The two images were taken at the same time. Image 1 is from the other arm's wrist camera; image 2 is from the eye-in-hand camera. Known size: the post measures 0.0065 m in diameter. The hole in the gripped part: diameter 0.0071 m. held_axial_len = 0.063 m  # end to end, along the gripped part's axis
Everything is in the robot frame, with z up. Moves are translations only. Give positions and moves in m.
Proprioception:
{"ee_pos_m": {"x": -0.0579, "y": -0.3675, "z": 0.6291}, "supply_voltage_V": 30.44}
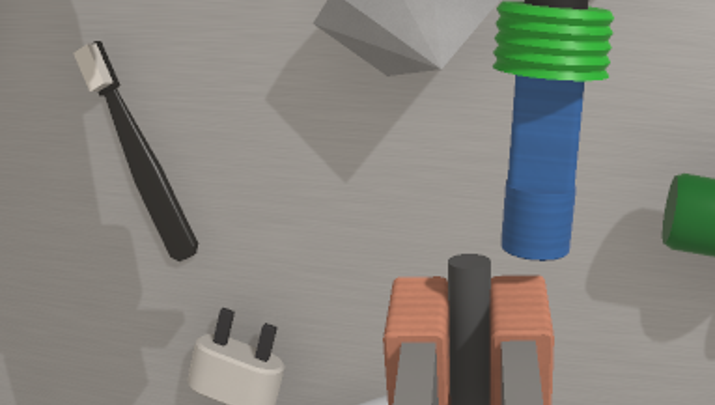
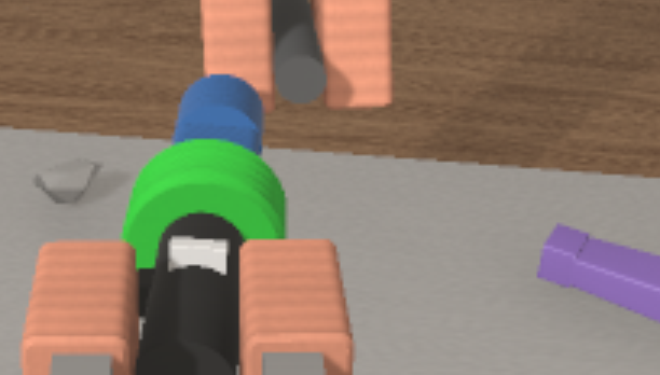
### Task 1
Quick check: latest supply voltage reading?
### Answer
30.44 V
